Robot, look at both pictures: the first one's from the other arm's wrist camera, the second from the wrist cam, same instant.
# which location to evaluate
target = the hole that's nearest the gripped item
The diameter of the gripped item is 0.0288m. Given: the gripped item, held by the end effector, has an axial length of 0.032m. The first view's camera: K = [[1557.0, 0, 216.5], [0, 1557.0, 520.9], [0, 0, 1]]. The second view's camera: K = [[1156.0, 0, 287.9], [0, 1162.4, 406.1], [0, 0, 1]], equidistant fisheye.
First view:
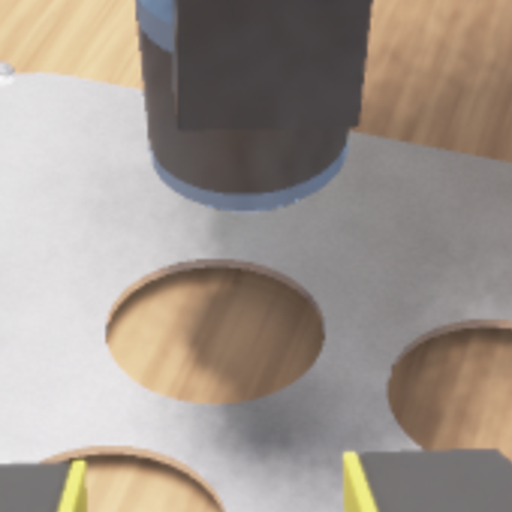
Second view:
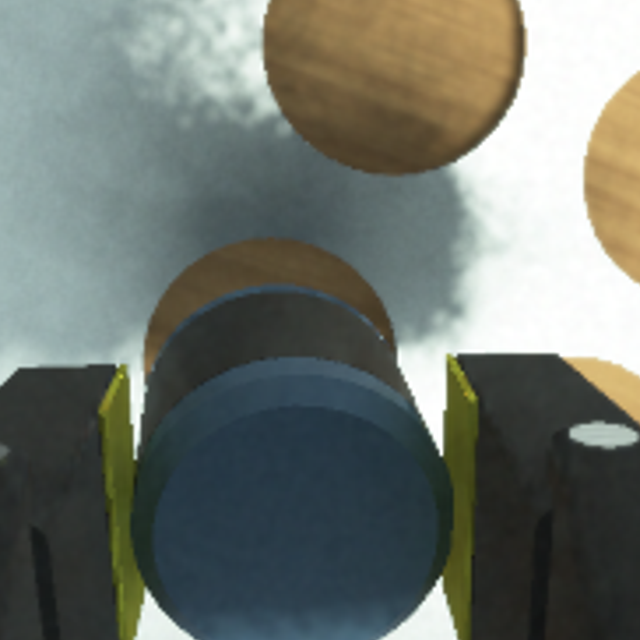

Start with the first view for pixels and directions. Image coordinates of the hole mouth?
(215, 328)
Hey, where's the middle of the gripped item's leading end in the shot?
(249, 157)
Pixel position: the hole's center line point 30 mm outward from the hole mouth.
(214, 173)
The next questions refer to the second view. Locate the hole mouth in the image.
(270, 364)
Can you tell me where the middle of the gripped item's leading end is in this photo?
(273, 405)
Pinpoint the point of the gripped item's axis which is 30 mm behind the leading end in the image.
(295, 530)
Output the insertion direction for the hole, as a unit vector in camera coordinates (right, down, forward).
[-0.03, -0.32, 0.95]
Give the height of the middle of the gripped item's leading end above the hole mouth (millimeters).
33 mm
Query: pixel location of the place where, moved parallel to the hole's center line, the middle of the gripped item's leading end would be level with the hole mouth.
(270, 328)
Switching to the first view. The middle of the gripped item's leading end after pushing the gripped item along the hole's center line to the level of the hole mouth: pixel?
(246, 327)
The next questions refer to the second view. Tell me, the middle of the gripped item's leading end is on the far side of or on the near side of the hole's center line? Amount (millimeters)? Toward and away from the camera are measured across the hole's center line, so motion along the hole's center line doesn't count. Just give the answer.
Near side, 5 mm
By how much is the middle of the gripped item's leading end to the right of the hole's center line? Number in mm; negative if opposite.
0
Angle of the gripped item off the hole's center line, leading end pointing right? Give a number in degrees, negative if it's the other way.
-3
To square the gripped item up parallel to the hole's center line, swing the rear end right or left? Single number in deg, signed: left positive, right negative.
3
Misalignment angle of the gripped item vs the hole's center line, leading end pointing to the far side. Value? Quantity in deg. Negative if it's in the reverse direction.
-3
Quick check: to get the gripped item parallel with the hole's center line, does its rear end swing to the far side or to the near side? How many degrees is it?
Near side, 3°
